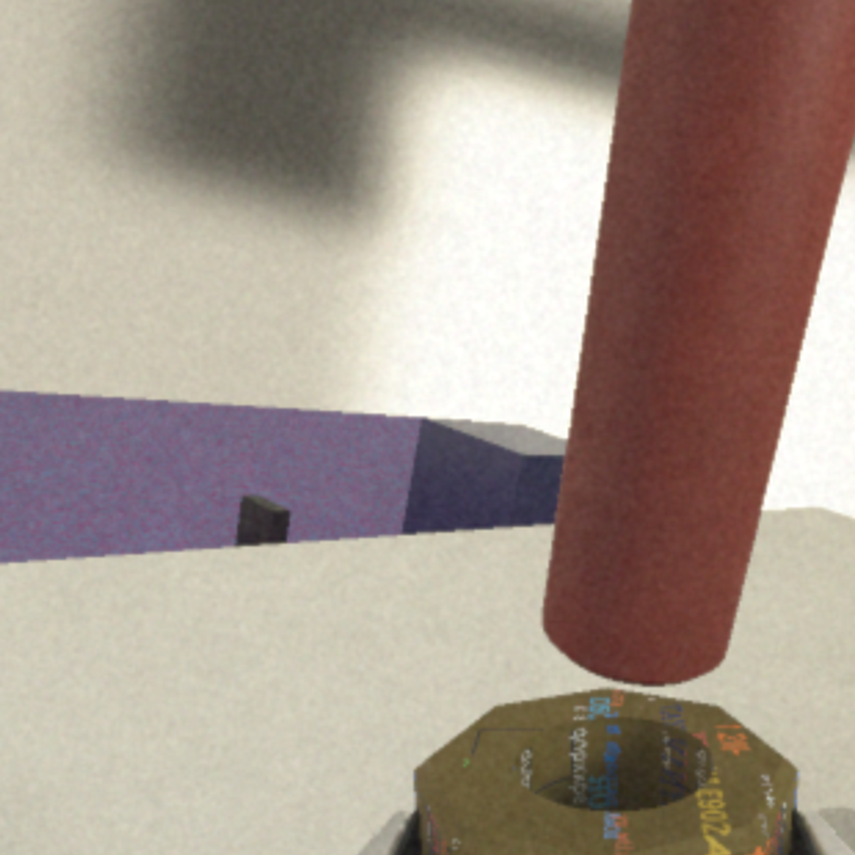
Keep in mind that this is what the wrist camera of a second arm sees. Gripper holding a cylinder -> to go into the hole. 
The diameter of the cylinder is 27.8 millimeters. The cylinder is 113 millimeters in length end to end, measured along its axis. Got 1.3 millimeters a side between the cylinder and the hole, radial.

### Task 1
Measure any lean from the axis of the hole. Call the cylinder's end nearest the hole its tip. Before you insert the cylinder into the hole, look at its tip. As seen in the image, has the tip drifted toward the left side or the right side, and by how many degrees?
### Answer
The left side, 8.9 degrees

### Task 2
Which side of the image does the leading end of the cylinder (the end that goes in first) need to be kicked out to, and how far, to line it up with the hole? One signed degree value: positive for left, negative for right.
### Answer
-8.9°

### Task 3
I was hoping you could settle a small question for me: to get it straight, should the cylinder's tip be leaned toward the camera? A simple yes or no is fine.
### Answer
Yes

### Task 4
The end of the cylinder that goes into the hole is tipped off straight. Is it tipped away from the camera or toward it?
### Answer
away

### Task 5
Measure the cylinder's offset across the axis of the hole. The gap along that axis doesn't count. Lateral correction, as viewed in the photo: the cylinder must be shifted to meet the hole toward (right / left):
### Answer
Left
